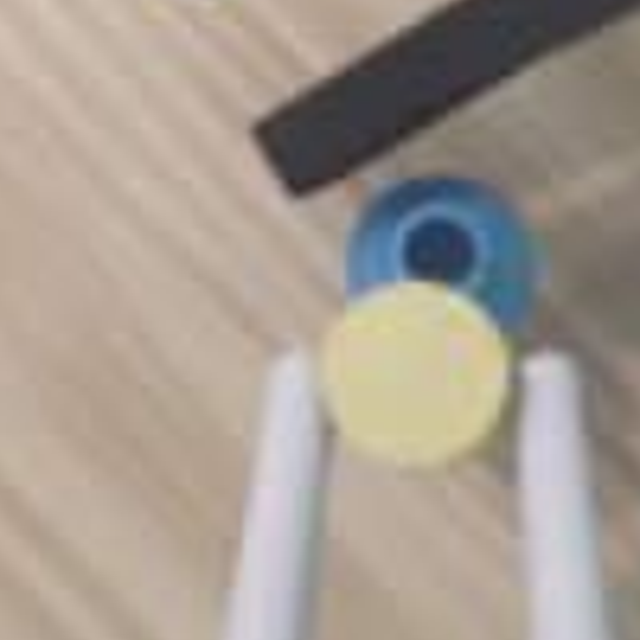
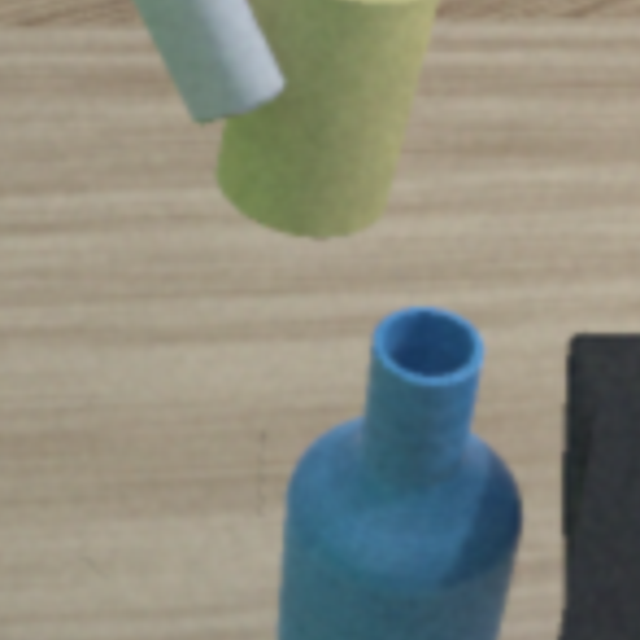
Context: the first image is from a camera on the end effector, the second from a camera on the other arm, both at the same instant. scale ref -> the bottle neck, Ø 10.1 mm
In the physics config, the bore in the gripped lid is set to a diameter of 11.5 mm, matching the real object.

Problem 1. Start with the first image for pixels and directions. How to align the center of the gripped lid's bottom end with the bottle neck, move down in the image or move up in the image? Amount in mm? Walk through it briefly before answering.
Bottom at (447, 386), bottle neck at (439, 252)
Gap along the axis ≈ 10.6 mm
Pushed straight on, it lands at (447, 385)
Its miss has a component of 133.8 px down in the image
Scale that way ≈ 9.33 px/mm
Offset = 133.8 / 9.33 = 14.3 mm
=> 14.3 mm up
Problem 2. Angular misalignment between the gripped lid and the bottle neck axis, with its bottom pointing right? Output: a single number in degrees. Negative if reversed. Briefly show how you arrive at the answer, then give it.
Bottom at (447, 386)
20 mm back along its center line: (418, 375)
If it were straight, that would be at (447, 387)
The difference has a component of 29.3 px left
At about 11.93 px/mm, that's 29.3 / 11.93 = 2.5 mm
Its upper end leans asin(2.5 / 20) = 7° that way, so its bottom points right
=> +7
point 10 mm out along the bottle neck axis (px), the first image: (439, 243)
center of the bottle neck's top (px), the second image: (428, 343)
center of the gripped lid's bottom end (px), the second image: (301, 186)
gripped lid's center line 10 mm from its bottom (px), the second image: (322, 90)
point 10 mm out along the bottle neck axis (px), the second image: (441, 258)
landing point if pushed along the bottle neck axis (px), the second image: (294, 277)
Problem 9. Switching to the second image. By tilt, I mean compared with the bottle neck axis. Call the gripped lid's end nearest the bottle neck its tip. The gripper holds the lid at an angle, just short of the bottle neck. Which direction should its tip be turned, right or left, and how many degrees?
Right, 6 degrees
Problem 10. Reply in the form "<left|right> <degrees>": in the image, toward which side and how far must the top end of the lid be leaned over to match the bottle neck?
left 6
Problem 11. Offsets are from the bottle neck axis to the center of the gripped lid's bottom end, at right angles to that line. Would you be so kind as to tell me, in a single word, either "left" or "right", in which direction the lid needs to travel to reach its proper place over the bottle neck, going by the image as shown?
right
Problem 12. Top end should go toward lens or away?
toward
